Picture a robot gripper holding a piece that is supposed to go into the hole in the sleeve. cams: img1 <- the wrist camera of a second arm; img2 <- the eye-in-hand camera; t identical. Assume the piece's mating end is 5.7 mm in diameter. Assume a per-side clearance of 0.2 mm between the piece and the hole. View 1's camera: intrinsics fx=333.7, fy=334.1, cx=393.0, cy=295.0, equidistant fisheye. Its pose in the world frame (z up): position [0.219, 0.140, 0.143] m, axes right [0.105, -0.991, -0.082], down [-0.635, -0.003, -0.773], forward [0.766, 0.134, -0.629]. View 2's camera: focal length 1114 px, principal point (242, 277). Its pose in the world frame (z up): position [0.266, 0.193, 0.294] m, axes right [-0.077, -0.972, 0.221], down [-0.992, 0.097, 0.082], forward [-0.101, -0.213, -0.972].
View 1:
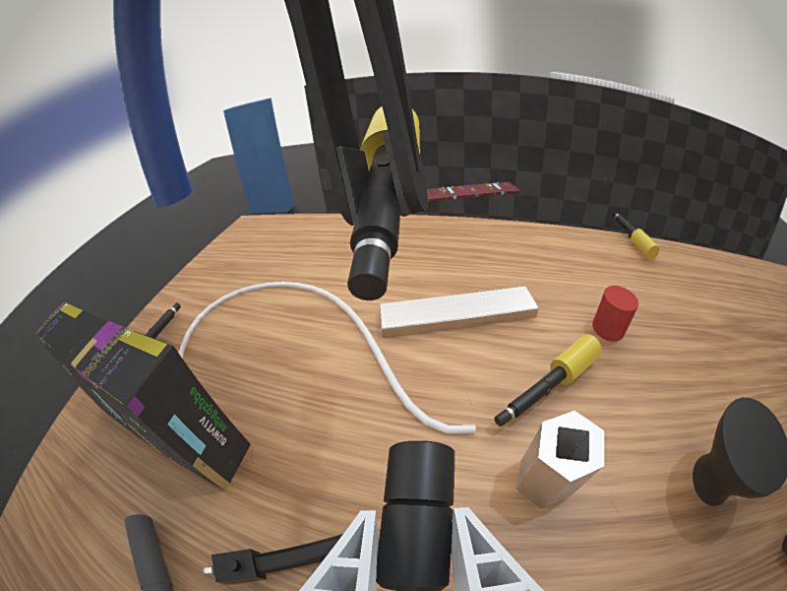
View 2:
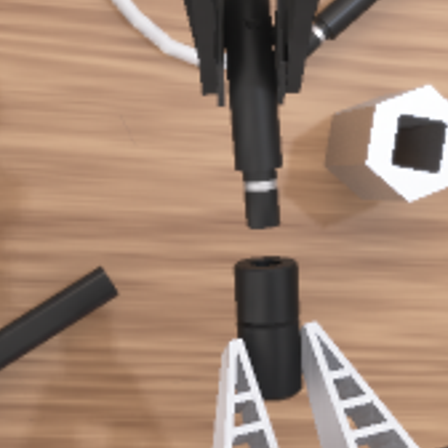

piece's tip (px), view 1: (366, 287)
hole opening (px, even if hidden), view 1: (422, 450)
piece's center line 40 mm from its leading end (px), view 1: (387, 167)
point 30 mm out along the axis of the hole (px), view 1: (428, 327)
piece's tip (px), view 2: (263, 225)
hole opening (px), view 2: (265, 262)
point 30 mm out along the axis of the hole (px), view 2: (258, 108)
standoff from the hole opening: 13.1 mm
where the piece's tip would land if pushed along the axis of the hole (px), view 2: (267, 302)
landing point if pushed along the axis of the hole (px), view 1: (350, 368)
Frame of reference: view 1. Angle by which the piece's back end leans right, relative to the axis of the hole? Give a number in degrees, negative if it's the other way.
-2
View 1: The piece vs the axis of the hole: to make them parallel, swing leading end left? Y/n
yes
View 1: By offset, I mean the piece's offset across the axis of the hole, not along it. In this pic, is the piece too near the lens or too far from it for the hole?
Too near
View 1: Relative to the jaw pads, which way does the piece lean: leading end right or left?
right
